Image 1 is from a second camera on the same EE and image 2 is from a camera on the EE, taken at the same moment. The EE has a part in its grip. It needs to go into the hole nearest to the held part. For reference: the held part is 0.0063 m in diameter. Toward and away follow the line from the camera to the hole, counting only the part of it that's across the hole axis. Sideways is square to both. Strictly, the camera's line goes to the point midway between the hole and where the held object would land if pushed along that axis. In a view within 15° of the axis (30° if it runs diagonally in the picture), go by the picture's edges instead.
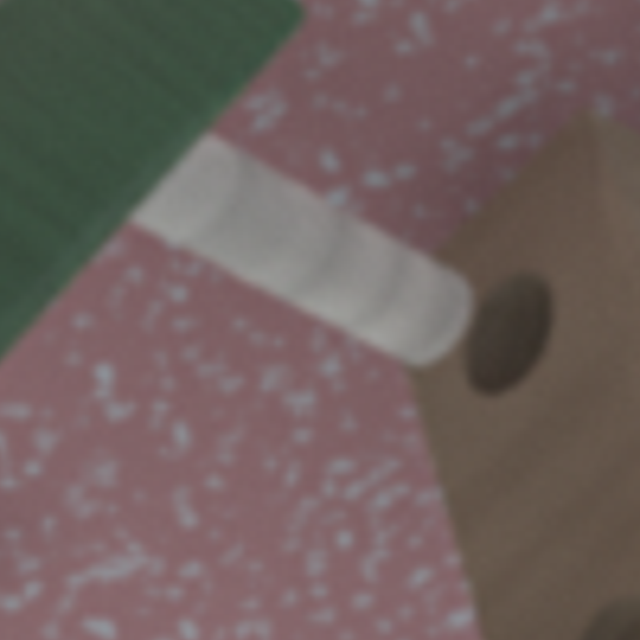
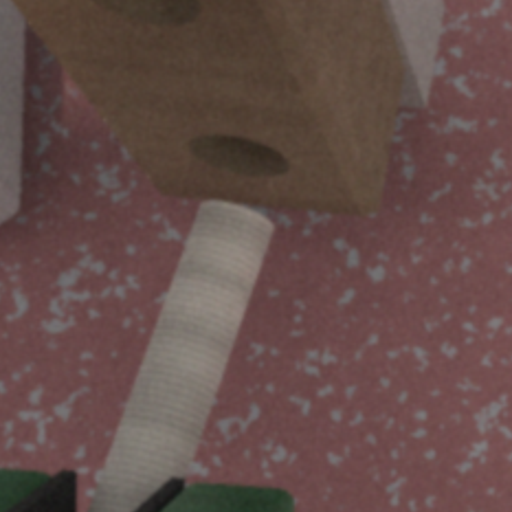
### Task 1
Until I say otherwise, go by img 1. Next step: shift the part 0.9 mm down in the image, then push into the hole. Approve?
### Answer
Not yet. That move goes the wrong way. Tilt the part's rear end 6° down in the image and 4° away from the camera, pivoting on its tip. Shift the part 0.9 mm up in the image. Then slide it straight in.
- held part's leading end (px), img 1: (433, 318)
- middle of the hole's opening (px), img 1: (508, 332)
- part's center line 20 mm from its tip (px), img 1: (204, 195)
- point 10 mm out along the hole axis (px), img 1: (393, 288)
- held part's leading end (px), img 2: (237, 216)
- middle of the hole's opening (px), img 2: (239, 156)
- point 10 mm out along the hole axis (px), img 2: (216, 259)
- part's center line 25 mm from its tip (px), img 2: (140, 486)
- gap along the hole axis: 5.8 mm
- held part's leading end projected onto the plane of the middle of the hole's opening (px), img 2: (250, 157)
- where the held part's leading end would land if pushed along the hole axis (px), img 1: (498, 343)
